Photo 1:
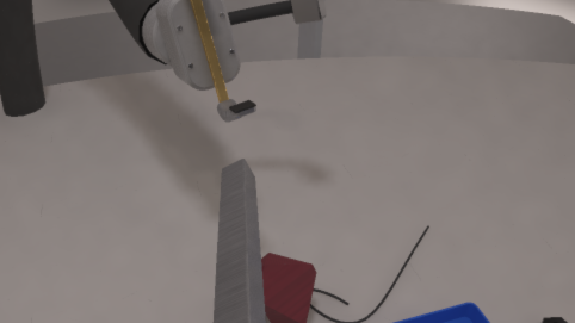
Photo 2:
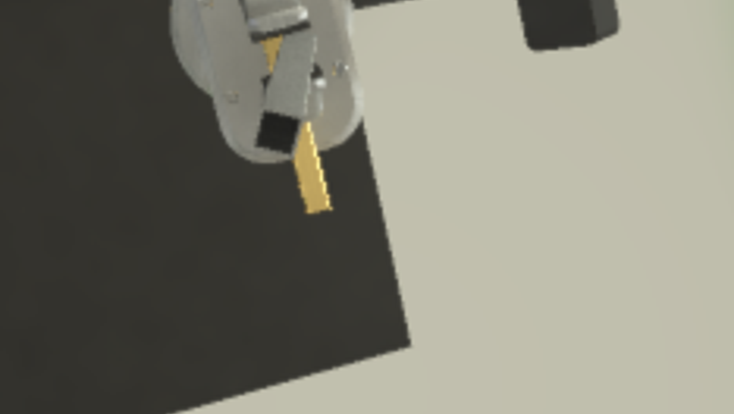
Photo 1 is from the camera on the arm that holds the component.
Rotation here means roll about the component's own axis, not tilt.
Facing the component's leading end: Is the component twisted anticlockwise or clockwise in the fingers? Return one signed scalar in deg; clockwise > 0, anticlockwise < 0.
28.1

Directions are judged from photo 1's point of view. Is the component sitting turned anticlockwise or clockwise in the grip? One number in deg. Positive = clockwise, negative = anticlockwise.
-28.1
